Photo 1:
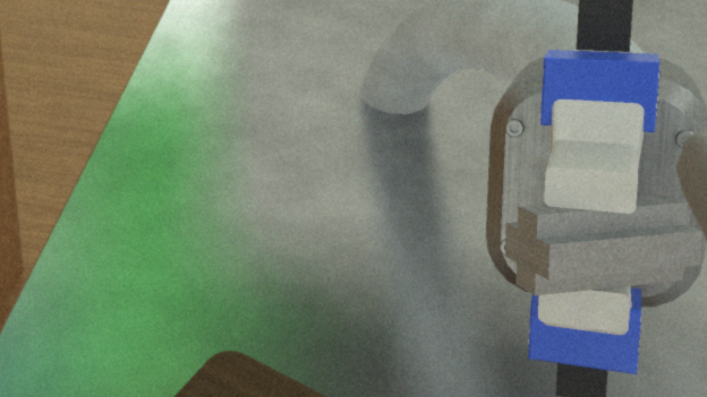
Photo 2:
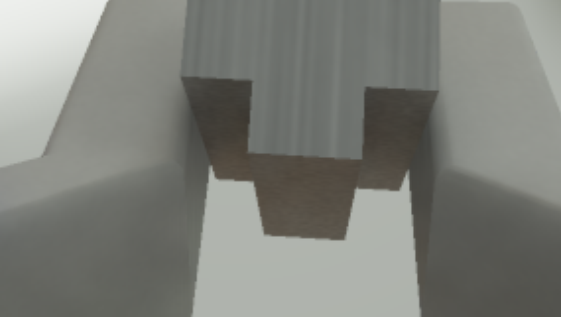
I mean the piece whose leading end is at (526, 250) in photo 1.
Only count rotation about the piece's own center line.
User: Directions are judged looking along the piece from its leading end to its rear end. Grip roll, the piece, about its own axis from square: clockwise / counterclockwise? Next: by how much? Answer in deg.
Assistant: counterclockwise, 2°
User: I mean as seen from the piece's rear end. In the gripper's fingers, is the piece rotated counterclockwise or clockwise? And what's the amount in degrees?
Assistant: clockwise, 2°
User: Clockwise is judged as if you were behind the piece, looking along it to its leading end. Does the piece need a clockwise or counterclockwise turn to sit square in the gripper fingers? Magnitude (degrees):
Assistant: counterclockwise, 2°
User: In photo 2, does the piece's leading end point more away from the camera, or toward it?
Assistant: away
